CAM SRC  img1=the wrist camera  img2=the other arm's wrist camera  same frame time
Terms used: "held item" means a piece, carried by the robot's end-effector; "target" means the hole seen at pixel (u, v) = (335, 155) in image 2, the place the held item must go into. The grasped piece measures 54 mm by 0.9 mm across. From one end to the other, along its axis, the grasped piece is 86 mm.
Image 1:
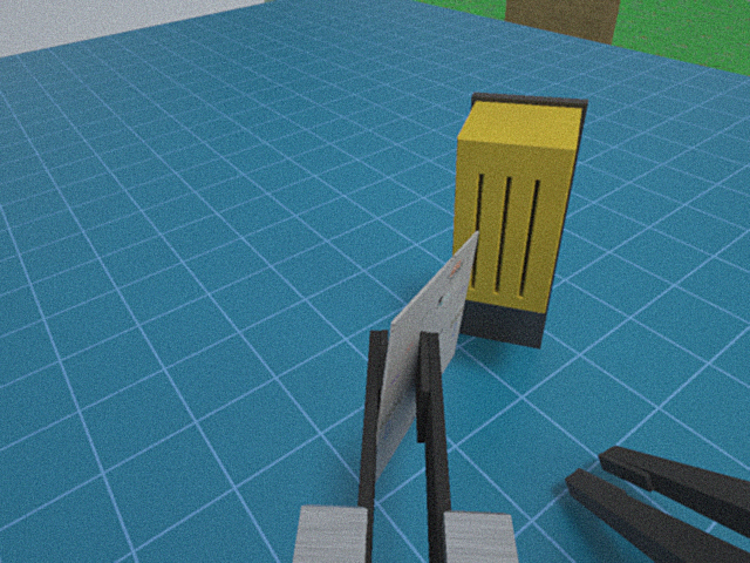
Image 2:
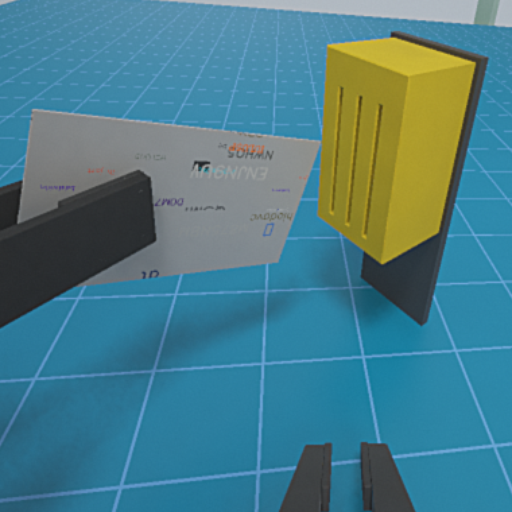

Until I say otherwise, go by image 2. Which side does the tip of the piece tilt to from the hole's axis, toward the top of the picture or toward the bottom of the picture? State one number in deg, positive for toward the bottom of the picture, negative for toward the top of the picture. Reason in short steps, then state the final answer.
Tip at [298, 204]
50 mm back along its center line: [166, 206]
If it were straight, that would be at [168, 253]
The difference has a component of 45.5 px toward the top of the picture
At about 3.21 px/mm, that's 45.5 / 3.21 = 14.2 mm
Its back end leans asin(14.2 / 50) = 16° that way, so its tip points toward the bottom of the picture
So: 16

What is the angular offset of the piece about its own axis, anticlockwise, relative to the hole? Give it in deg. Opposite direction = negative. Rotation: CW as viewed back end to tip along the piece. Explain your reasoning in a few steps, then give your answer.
Across its tip, its midline runs from [278, 258] to [319, 145]
Matched to the hole, that would run from [280, 261] to [317, 143]
So it's rolled about 4° clockwise
So: -4

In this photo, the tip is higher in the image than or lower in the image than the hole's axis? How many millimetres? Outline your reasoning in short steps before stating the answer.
Tip at [298, 204], hole at [335, 155]
Gap along the axis ≈ 17.4 mm
Pushed straight in, it lands at [332, 191]
Its miss has a component of 33.3 px toward the bottom of the picture
Scale that way ≈ 2.48 px/mm
Offset = 33.3 / 2.48 = 13.4 mm
So: 13.4 mm lower

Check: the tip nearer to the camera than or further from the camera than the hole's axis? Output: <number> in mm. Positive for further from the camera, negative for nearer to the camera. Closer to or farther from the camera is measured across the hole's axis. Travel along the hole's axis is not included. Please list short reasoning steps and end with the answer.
Image 2: tip at [298, 204], hole at [335, 155]
Image 1: tip at [464, 295], hole at [476, 236]
Let g be the gap along the axis, d the offset away from image 2's camera, and s the offset downward in image 2
s ≈ 13.4 mm
In image 2 it looks 19.6 mm out along the axis: 0.8 g + 0.6 d - 0.03 s = 19.6
In image 1 it looks 3.5 mm across the axis (right is positive): -0.66 d + 0.75 s = 3.5
Solving: g = 17.6 mm, d = 9.9 mm
So: 9.9

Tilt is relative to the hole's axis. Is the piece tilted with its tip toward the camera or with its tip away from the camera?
It's tilted 7° with its tip away from the camera.

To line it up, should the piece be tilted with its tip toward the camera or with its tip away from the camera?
Tilt it 7° with its tip toward the camera.
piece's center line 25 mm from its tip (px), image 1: [446, 320]
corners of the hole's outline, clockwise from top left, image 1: [478, 176], [482, 176], [474, 288], [470, 287]
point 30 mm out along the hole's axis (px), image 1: [460, 282]
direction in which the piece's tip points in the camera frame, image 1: [0.40, -0.34, 0.85]
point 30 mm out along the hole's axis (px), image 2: [270, 175]
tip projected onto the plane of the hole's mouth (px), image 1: [473, 269]
